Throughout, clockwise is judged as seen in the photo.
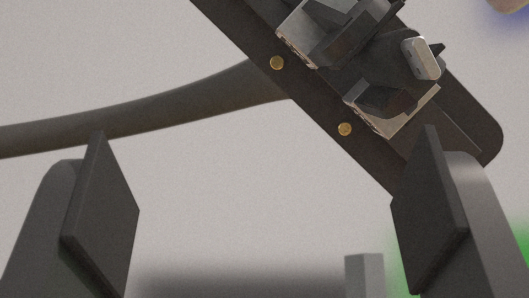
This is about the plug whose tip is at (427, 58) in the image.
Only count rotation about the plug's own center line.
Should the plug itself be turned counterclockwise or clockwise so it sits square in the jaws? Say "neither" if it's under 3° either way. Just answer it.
counterclockwise
